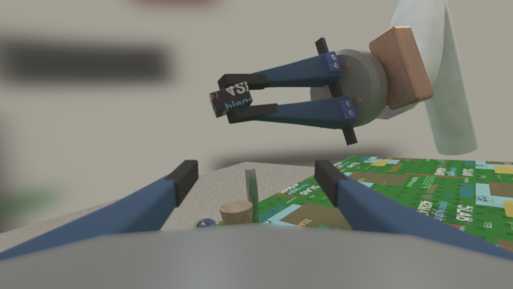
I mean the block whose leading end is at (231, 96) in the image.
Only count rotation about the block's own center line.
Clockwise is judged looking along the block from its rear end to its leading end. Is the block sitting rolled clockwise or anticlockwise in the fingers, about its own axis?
Clockwise

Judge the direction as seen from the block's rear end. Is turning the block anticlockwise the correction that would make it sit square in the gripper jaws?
Yes

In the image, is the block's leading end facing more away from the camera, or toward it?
Toward

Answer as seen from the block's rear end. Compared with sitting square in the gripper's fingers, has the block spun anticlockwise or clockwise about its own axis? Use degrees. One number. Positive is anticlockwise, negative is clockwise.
-5.1
